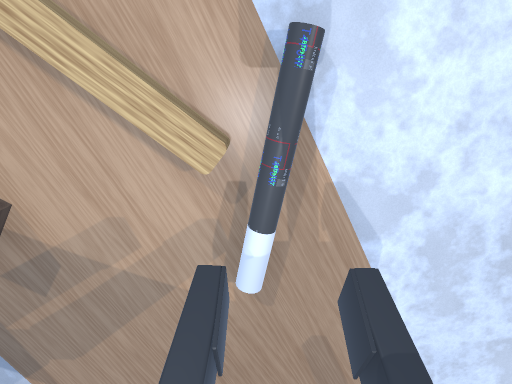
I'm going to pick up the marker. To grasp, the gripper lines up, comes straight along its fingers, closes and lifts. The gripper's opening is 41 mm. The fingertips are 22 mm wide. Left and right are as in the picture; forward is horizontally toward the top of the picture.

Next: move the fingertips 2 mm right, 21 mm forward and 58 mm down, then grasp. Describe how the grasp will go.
It's held firmly, and lifts cleanly.
